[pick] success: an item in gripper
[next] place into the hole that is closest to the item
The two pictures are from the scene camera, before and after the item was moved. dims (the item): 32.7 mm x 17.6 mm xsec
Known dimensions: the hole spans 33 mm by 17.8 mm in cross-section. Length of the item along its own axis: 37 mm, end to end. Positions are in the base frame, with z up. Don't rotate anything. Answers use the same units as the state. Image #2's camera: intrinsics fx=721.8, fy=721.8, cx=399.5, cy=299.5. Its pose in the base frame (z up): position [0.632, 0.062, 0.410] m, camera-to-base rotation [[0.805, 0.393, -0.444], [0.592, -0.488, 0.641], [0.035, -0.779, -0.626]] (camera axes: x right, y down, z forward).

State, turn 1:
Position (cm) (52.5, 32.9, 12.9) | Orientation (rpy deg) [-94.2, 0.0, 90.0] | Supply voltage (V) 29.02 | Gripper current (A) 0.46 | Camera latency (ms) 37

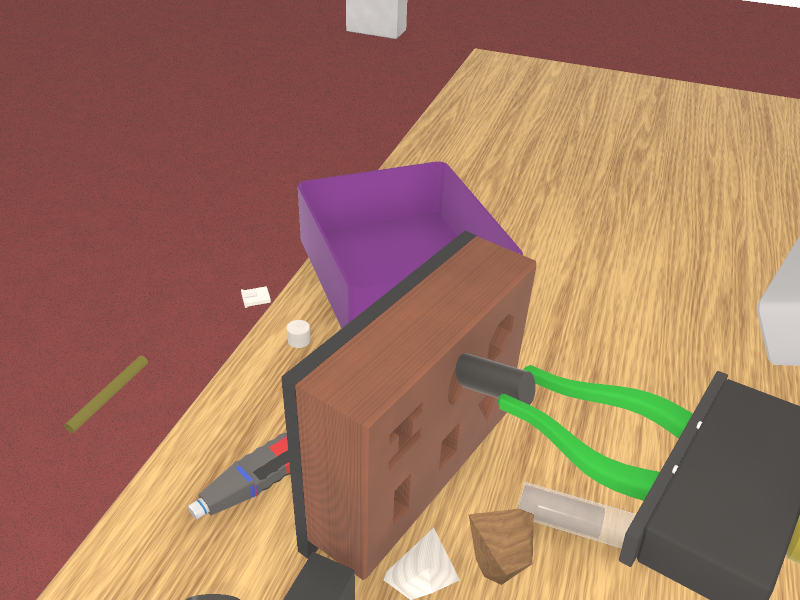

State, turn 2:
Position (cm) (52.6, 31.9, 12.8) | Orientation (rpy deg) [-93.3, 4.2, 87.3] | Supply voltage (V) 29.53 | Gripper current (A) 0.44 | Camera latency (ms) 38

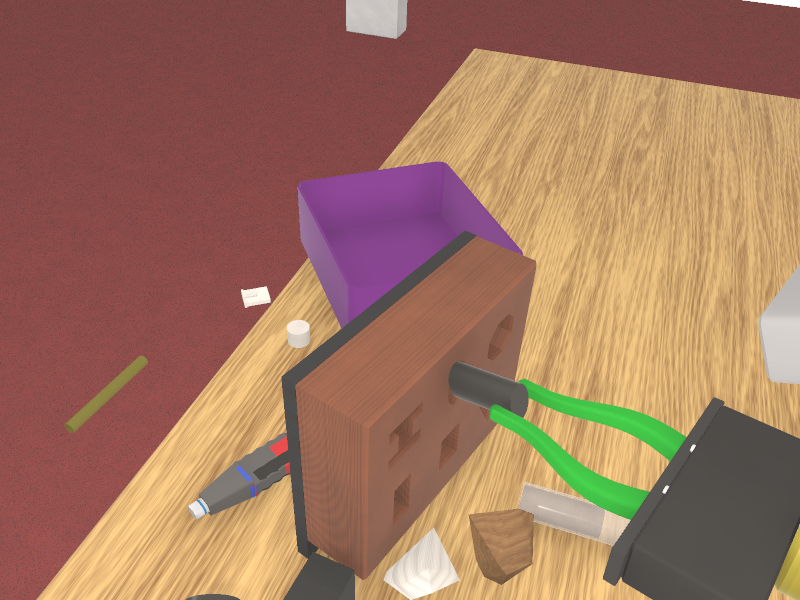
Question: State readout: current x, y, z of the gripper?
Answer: (52.6, 31.9, 12.8)
